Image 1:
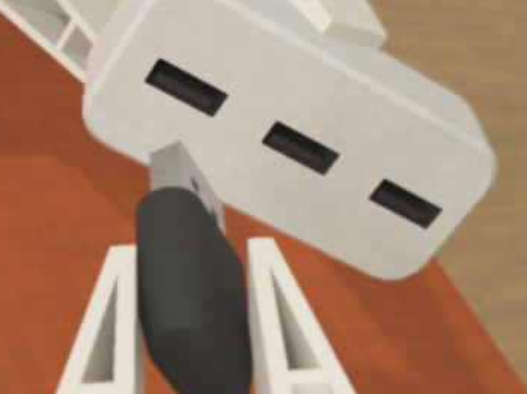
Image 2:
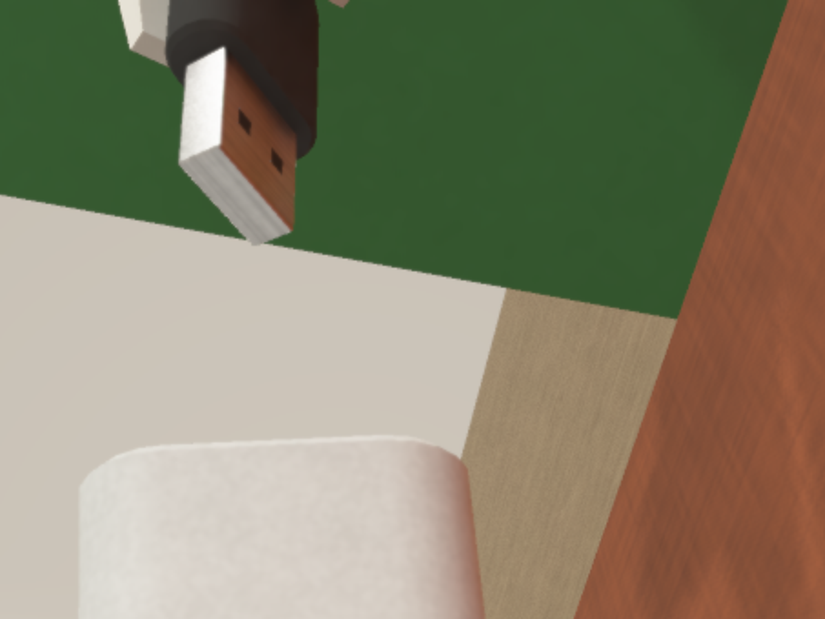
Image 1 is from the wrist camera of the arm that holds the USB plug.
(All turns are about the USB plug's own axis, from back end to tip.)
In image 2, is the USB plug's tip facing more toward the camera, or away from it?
toward
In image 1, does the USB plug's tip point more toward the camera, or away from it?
away
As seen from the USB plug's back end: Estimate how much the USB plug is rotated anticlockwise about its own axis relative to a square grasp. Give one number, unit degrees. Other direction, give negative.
24.9
